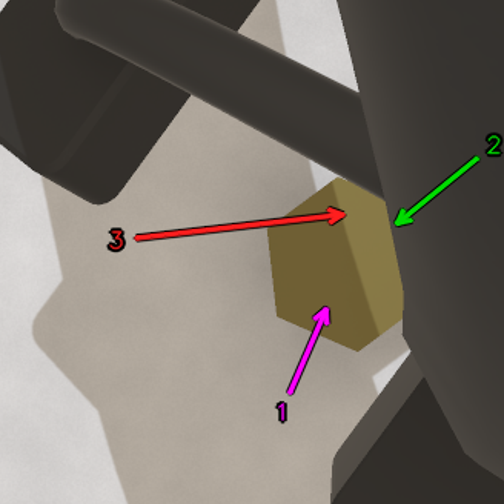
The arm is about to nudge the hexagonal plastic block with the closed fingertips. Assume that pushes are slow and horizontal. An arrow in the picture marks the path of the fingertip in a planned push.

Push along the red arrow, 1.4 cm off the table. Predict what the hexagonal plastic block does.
It slides, and turns clockwise by about 40° (seen from above).
